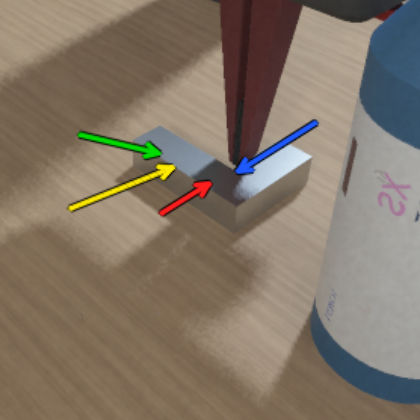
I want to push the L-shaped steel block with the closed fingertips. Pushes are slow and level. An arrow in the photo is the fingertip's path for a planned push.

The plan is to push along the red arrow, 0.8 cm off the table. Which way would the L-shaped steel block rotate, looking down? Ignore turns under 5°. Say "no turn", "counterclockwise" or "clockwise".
no turn

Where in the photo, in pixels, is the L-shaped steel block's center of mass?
(220, 176)

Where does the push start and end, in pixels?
From (161, 213) to (208, 183)
